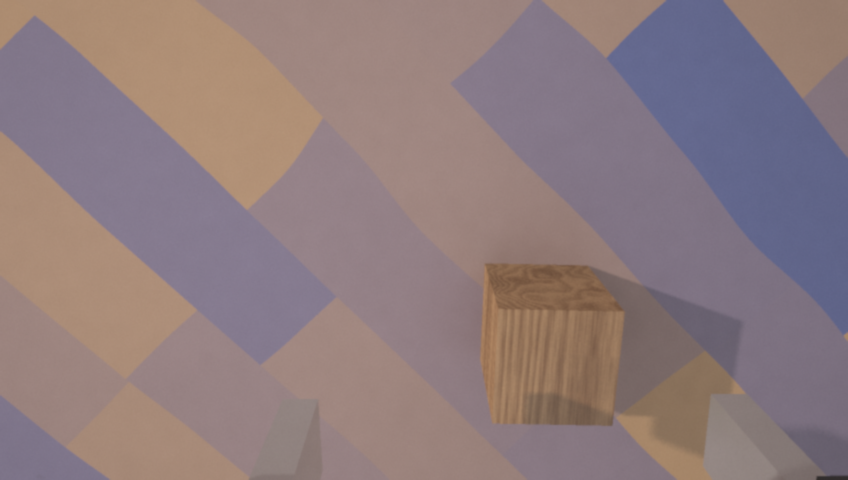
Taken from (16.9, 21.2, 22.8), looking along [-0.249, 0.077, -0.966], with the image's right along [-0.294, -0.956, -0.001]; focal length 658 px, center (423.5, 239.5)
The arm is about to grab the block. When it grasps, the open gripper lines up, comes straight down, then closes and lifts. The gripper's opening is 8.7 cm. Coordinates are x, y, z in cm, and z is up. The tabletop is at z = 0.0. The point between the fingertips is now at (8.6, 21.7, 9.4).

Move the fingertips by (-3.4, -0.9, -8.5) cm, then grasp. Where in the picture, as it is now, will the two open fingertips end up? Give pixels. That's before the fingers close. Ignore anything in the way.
(411, 378) and (650, 375)

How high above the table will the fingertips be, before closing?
1.0 cm

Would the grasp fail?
No.
